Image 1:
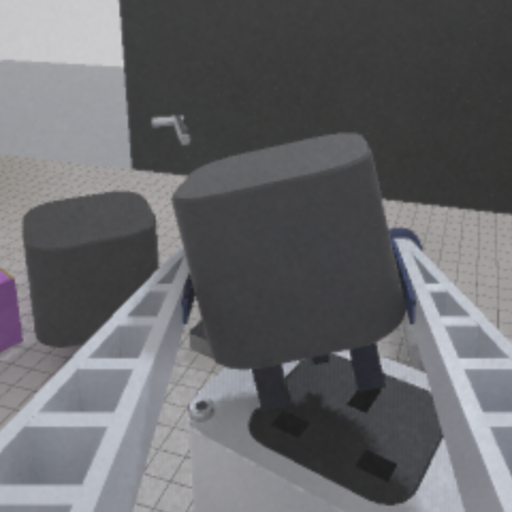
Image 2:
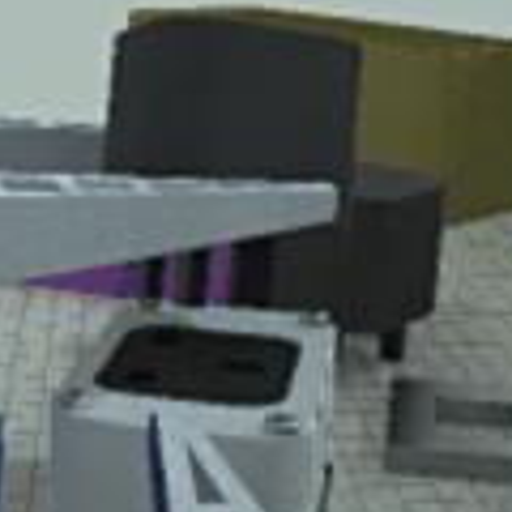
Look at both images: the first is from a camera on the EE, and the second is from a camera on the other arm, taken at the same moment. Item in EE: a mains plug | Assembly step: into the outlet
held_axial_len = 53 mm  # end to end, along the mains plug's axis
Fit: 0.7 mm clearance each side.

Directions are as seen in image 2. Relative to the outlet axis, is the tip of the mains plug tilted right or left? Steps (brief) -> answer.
Tip at (212, 307)
50 mm back along its center line: (234, 54)
If it were straight, that would be at (224, 53)
The difference has a component of 10.5 px right
At about 5.16 px/mm, that's 10.5 / 5.16 = 2.0 mm
Its top leans asin(2.0 / 50) = 2° that way, so its tip points left
=> Left
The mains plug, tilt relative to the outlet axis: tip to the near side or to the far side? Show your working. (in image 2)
If it were straight, the mains plug would be seen about 72° from end-on
It's seen about 87° from end-on
Its top leans 87 - 72 = 15° to the far side, so its tip points to the near side
=> Near side
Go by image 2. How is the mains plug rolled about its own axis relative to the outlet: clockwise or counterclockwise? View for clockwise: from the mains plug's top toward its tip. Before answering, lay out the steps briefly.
Across its tip, its midline runs from (157, 303) to (264, 310)
Matched to the outlet, that would run from (155, 301) to (270, 312)
So it's rolled about 32° counterclockwise
=> Counterclockwise
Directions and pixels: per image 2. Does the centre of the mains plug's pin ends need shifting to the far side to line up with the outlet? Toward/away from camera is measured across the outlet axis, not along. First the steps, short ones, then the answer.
Image 2: tip at (212, 307), outlet at (202, 362)
Image 1: tip at (322, 372), outlet at (350, 416)
Let g be the gap along the axis, d the offset away from image 2's camera, and s the offset to the right in image 2
s ≈ 1.3 mm
In image 2 it looks 11.0 mm out along the axis: 0.94 g + 0.34 d = 11.0
In image 1 it looks -7.0 mm across the axis (right is positive): -0.96 d + 0.3 s = -7.0
Solving: g = 8.9 mm, d = 7.7 mm
=> No
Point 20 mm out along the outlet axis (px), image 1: (352, 343)
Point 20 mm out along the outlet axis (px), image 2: (207, 263)
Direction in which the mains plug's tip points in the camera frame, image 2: [-0.10, 0.99, -0.08]
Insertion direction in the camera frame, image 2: [-0.03, 0.98, 0.17]
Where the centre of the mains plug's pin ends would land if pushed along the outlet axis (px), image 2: (209, 349)
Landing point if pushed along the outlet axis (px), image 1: (322, 403)
